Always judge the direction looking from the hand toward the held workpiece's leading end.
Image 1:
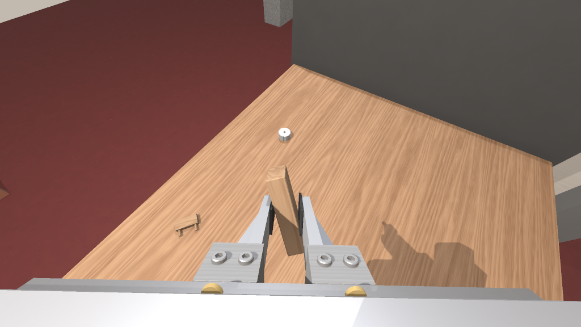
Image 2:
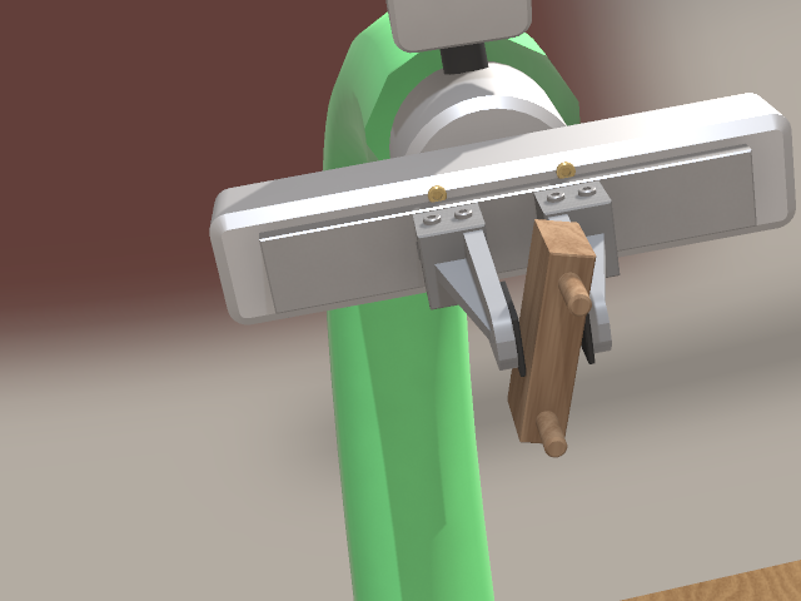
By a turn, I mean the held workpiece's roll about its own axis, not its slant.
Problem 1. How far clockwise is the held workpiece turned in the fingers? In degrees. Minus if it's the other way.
-16
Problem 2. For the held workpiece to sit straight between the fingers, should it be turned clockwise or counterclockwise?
Clockwise
